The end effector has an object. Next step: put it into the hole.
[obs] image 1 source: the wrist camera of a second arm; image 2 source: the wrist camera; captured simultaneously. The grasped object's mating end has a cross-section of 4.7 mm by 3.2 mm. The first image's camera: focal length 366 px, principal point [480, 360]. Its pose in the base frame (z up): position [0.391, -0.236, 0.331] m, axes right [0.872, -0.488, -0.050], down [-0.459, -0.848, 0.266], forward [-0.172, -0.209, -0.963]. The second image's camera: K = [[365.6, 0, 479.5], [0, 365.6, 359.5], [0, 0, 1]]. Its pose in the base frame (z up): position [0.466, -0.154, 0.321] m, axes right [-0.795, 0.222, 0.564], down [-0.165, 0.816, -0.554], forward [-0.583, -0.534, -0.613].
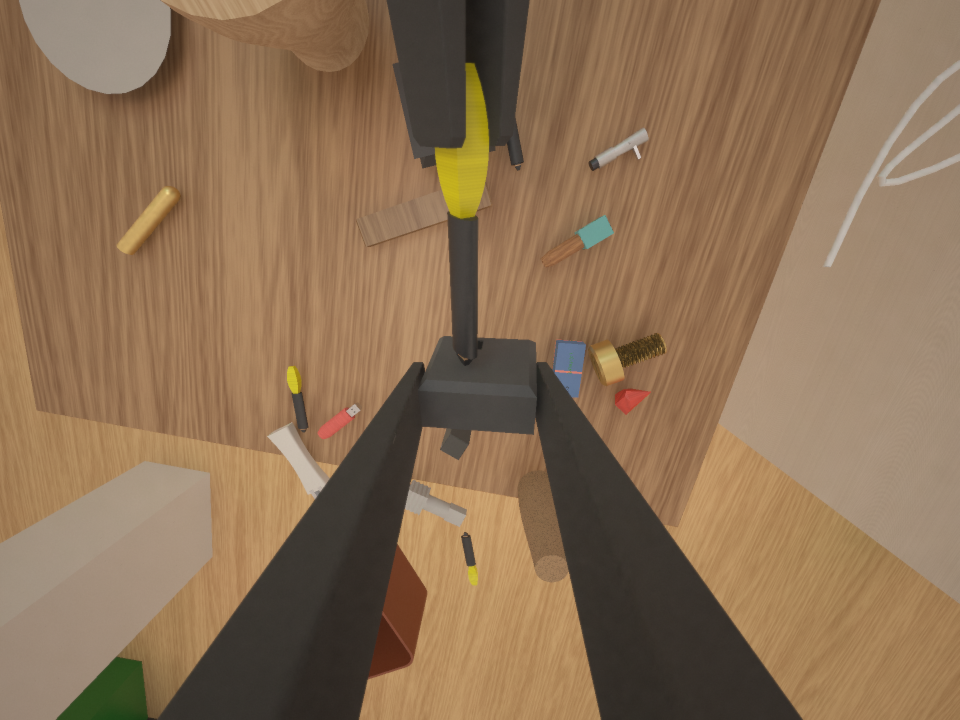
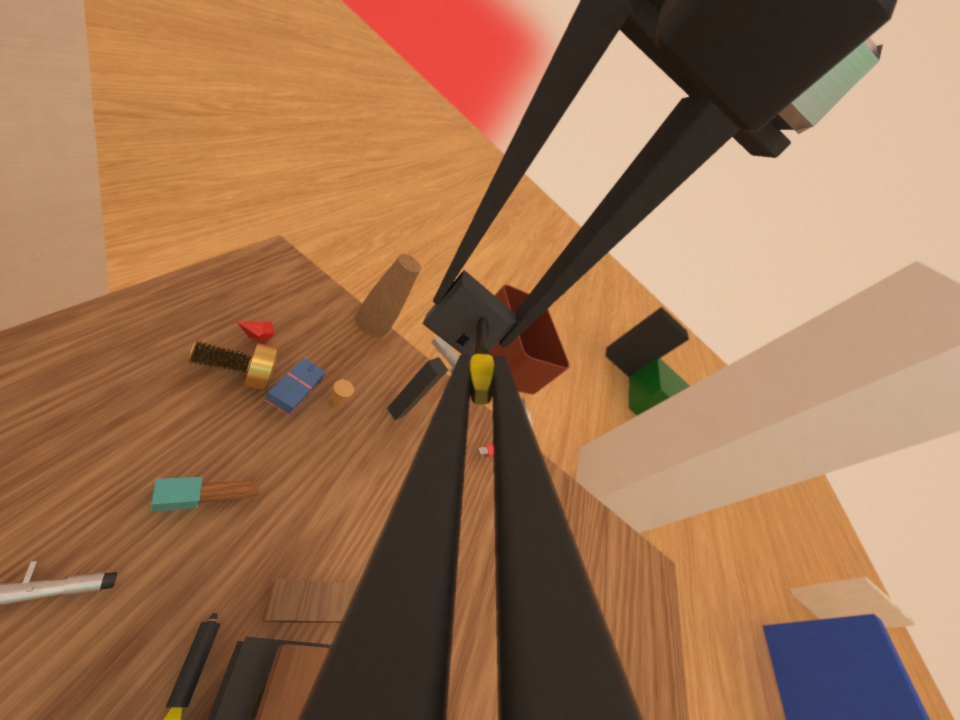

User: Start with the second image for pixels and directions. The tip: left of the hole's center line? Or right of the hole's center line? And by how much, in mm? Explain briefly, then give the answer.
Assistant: Tip at [482, 324], hole at [462, 340]
Gap along the axis ≈ 0.5 mm
Pushed straight in, it lands at [482, 324]
Its miss has a component of 18.3 px right
Scale that way ≈ 2.13 px/mm
Offset = 18.3 / 2.13 = 8.6 mm
So: right, 8.6 mm
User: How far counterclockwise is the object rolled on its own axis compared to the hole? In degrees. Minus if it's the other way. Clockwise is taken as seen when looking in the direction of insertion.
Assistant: 39
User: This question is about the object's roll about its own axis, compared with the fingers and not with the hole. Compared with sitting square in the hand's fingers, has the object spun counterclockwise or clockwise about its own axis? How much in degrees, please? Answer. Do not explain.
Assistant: 0 degrees
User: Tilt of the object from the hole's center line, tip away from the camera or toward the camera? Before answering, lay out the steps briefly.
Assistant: If it were straight, the object would be seen about 20° from end-on
It's seen about 18° from end-on
Its rear end leans 20 - 18 = 2° toward the camera, so its tip points away from the camera
So: away
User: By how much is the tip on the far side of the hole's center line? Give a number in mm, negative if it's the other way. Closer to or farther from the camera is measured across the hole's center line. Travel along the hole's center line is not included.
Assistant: -9.0
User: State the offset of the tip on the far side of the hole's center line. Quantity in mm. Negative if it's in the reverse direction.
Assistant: -9.0
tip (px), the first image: [465, 363]
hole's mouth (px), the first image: [476, 344]
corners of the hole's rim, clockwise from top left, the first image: [471, 340], [483, 340], [481, 349], [469, 348]
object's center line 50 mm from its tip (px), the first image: [461, 178]
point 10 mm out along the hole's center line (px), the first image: [475, 316]
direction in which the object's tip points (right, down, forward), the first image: [-0.01, 0.82, 0.58]
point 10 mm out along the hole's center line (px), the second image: [461, 348]
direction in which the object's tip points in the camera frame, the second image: [0.01, -0.39, 0.92]
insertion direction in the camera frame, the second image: [0.01, -0.44, 0.90]
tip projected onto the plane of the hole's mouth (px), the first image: [465, 365]
